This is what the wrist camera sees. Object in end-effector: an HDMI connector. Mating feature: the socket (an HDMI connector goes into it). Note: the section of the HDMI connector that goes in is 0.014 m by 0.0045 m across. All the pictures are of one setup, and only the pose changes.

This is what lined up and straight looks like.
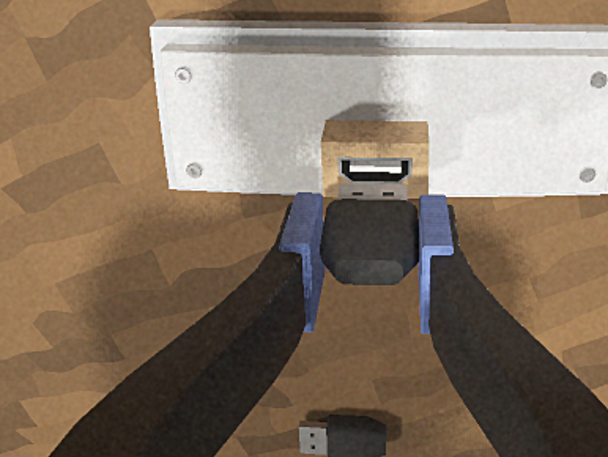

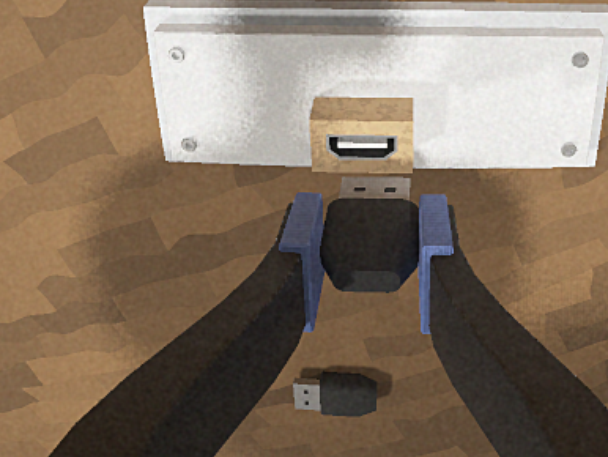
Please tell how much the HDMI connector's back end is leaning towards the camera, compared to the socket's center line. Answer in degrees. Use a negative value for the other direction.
-4

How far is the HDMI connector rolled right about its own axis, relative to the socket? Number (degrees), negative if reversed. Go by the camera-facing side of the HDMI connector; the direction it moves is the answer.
-2

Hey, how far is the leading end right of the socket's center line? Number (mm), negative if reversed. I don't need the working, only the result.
4

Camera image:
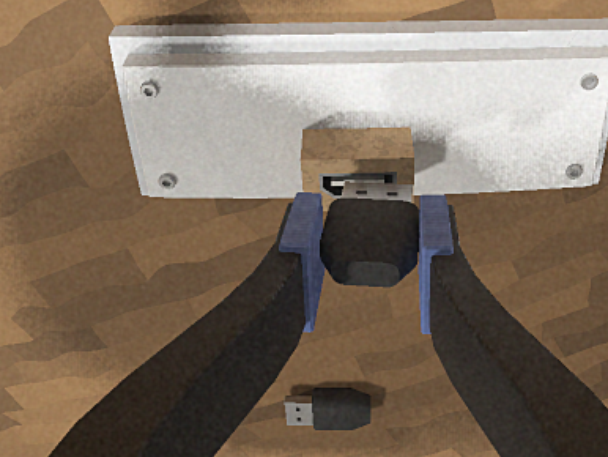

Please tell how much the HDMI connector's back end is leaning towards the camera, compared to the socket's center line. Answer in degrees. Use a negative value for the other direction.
8

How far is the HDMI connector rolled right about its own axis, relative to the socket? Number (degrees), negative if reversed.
0

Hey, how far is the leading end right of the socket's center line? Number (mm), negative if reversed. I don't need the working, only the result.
4

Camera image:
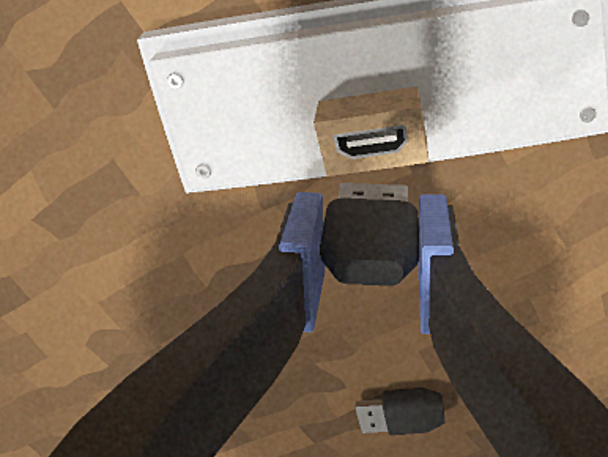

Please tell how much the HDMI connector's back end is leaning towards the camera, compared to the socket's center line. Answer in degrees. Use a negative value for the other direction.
2

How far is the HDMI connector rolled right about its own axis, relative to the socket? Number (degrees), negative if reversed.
12

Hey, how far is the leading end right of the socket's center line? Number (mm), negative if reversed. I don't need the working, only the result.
1

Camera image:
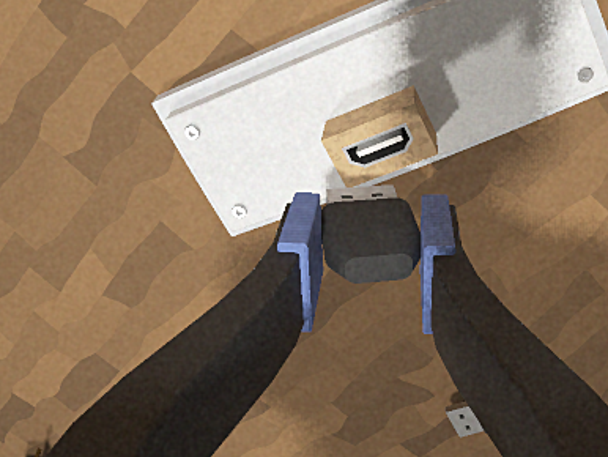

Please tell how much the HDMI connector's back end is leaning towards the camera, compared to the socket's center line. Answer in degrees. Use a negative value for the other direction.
3

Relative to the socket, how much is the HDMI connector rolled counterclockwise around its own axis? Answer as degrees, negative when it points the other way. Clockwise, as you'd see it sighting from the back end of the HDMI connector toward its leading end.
-25

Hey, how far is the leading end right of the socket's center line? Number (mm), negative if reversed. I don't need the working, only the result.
-3

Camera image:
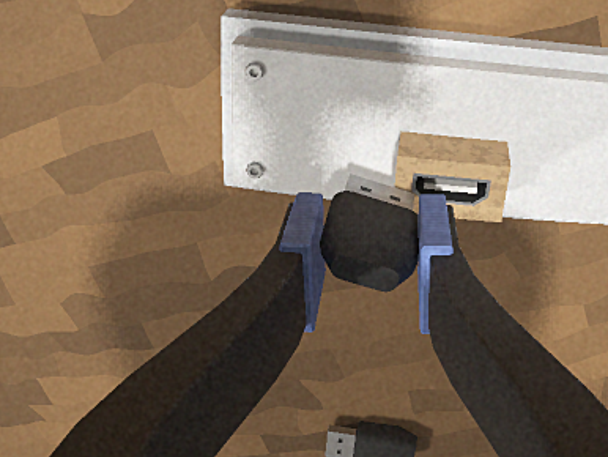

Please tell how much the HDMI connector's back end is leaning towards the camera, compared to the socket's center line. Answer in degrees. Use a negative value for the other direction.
0

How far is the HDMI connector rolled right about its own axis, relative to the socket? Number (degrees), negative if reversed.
13

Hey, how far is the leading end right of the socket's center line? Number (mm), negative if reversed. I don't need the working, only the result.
-15

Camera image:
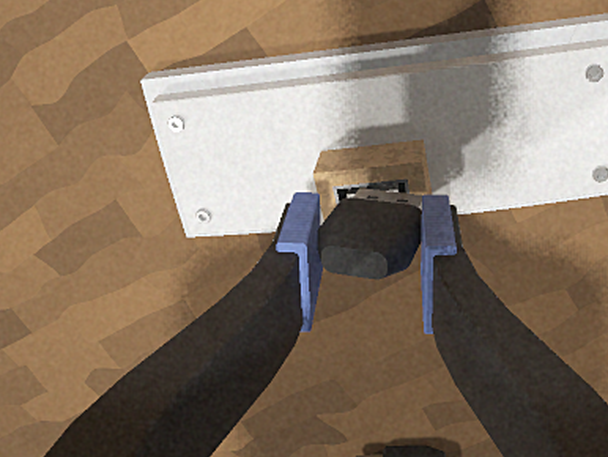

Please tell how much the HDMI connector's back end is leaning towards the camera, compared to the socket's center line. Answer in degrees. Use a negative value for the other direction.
4

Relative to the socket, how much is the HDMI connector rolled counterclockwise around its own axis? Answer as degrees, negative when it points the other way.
-9

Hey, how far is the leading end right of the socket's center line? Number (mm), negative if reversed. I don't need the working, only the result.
4

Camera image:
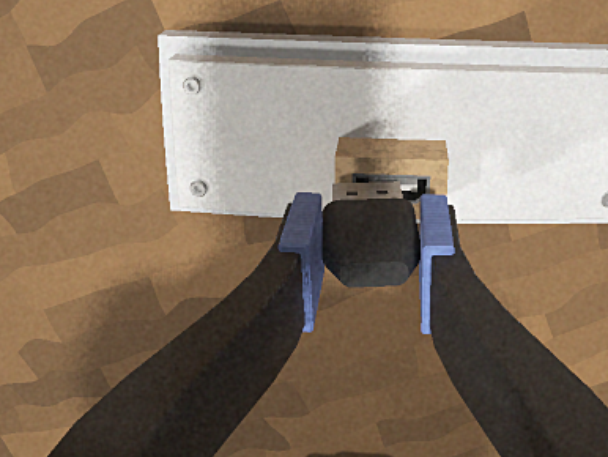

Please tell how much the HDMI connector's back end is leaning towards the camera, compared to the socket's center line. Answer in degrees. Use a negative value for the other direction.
-7

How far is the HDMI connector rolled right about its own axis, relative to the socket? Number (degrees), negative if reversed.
-1

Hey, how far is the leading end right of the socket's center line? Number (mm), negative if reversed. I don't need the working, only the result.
-5
